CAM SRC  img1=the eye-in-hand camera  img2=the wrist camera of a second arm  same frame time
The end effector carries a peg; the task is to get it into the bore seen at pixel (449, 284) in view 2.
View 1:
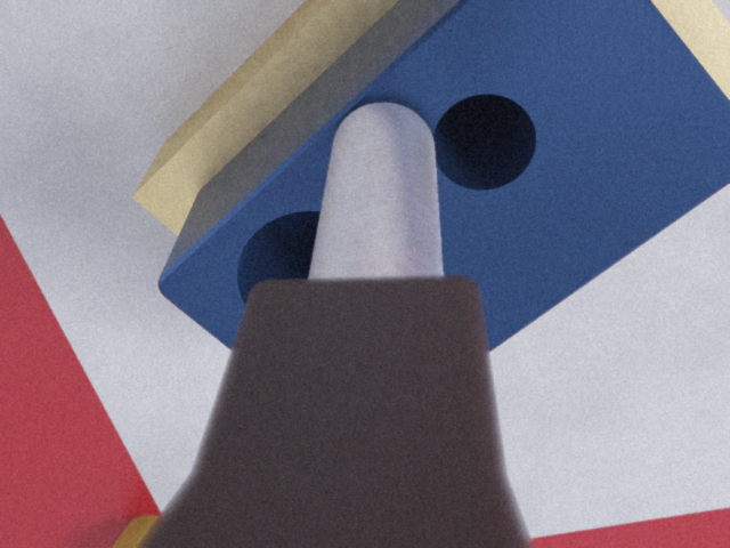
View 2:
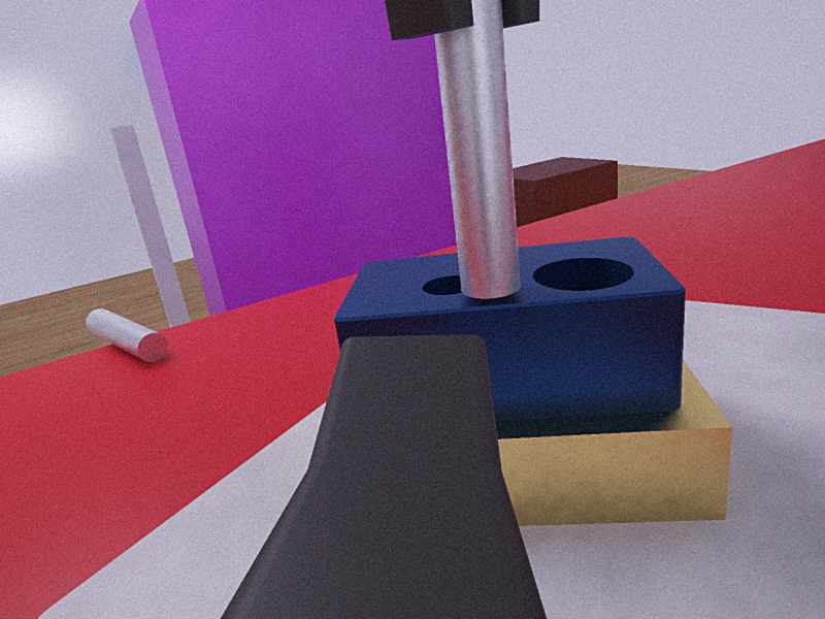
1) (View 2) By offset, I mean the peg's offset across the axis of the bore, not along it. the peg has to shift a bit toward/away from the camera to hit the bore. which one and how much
away, 12.0 mm

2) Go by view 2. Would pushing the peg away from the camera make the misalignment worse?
No

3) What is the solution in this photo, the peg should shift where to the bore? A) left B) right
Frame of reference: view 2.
A

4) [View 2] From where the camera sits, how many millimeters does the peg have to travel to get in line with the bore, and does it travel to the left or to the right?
12.6 mm, to the left

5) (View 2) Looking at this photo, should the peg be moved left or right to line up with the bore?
It should be moved left.
